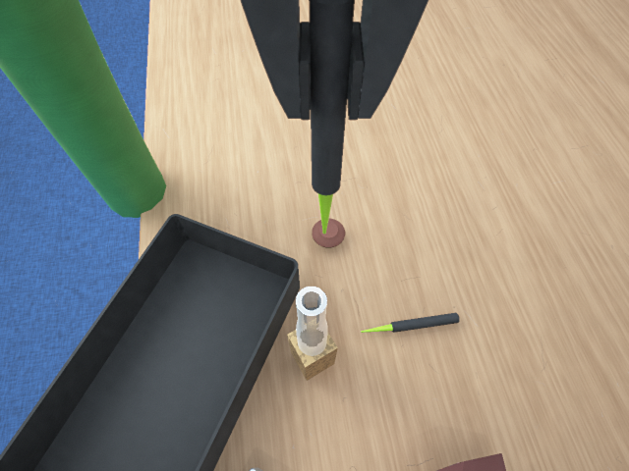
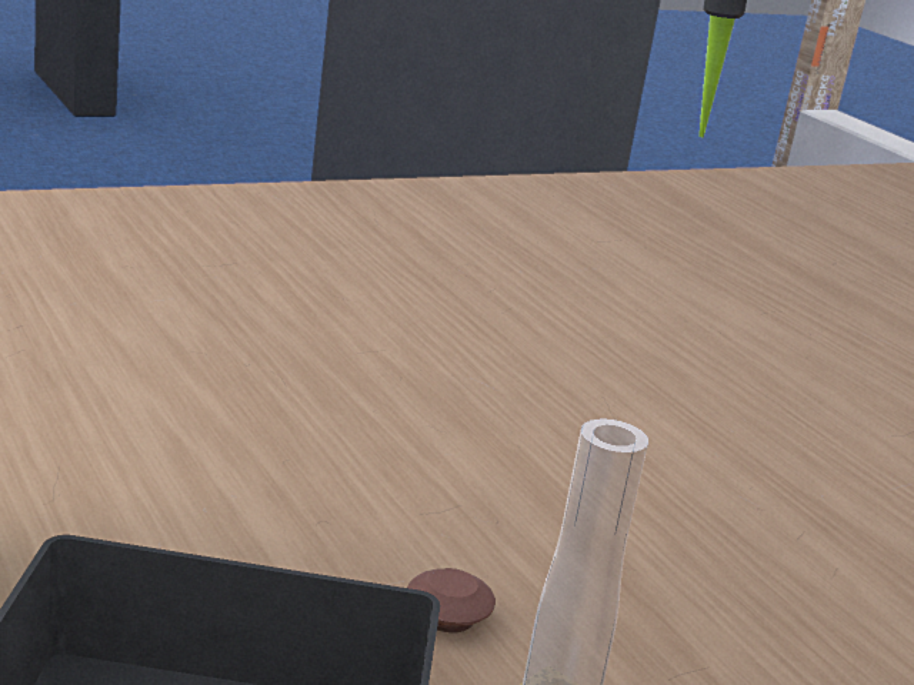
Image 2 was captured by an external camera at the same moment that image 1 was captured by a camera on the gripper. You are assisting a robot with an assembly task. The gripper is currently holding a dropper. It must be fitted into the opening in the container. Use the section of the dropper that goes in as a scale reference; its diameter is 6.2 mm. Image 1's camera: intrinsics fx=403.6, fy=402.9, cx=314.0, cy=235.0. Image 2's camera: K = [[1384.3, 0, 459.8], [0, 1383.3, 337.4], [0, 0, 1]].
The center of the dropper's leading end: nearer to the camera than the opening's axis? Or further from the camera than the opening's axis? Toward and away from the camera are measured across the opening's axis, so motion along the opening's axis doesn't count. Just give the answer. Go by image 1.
nearer
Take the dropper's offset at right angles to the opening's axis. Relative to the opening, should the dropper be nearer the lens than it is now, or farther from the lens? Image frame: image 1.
Farther
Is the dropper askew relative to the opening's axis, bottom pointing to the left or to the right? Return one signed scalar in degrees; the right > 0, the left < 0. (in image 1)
0
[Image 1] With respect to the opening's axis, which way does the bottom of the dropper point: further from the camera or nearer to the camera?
nearer
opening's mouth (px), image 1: (311, 300)
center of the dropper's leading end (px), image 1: (324, 232)
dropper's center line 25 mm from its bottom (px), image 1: (325, 194)
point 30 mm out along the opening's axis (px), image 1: (311, 281)
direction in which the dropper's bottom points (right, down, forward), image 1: [0.00, 0.54, 0.84]
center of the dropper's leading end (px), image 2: (701, 136)
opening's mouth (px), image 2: (614, 435)
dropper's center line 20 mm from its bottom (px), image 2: (715, 56)
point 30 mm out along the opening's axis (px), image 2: (635, 335)
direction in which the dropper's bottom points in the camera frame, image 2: [-0.11, 0.93, 0.35]
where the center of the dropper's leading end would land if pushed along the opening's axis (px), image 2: (636, 436)
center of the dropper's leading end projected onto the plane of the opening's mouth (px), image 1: (321, 303)
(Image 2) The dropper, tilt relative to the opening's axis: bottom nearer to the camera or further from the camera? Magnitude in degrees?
3 deg nearer
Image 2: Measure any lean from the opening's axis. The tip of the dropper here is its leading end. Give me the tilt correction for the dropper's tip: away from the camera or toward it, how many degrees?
Away from the camera, 3°
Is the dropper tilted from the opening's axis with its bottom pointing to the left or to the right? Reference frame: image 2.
right
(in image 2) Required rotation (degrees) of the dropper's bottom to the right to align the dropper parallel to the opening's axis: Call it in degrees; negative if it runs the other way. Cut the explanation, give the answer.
-2
